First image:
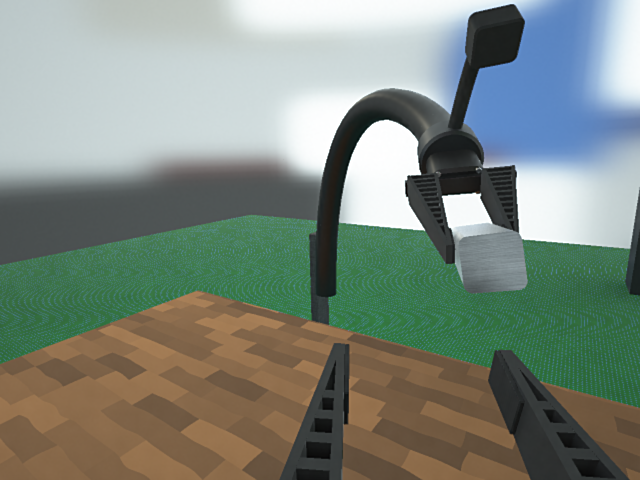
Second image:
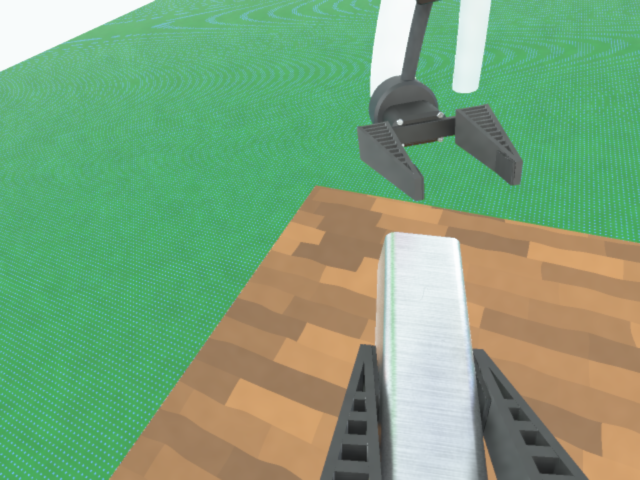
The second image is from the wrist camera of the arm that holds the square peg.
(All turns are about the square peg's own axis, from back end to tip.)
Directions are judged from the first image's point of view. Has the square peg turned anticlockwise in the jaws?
yes

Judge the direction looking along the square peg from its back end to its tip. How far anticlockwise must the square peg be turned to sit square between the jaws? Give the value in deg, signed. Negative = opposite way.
4

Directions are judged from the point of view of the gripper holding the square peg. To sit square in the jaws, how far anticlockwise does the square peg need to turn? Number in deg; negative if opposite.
4

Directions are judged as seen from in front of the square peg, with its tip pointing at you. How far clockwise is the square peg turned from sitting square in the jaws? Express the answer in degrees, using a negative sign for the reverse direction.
-4
